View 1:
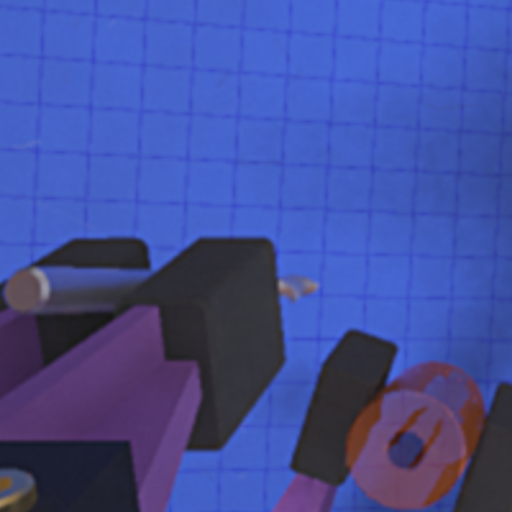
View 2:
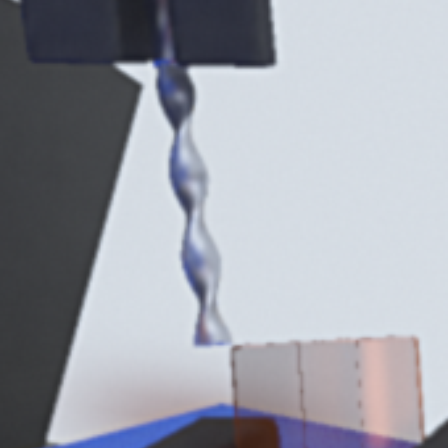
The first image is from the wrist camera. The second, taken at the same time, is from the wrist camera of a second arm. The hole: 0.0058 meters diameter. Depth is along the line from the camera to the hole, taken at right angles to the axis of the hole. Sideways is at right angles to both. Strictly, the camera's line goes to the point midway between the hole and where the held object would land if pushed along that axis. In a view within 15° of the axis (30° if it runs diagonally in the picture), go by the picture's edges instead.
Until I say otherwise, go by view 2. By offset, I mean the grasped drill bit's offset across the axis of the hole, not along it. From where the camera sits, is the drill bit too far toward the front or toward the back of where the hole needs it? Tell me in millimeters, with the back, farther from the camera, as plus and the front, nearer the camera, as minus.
+27.0 mm

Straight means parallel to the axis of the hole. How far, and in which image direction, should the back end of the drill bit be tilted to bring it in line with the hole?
4° to the right

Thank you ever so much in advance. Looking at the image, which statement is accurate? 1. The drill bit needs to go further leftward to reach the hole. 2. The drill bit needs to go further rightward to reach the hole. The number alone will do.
2

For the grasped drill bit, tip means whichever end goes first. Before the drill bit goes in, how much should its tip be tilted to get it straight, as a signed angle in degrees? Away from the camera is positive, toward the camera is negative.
+8°

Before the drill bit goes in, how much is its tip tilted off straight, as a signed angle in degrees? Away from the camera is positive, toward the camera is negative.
-8°

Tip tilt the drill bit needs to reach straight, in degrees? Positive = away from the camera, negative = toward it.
+8°
